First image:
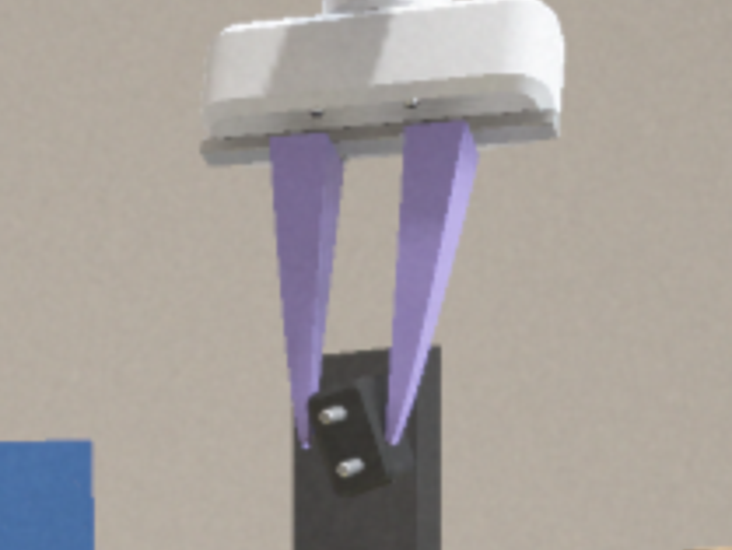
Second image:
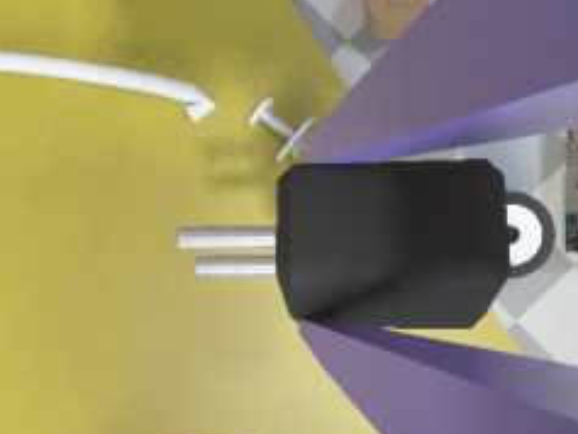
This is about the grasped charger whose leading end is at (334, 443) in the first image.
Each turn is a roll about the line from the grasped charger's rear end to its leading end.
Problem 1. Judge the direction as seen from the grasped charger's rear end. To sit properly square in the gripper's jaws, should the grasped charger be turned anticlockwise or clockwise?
Anticlockwise
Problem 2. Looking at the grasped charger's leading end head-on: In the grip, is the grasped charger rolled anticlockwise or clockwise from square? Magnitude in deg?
Anticlockwise, 18°
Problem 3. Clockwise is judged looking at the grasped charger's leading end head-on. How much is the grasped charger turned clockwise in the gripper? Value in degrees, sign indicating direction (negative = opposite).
-18
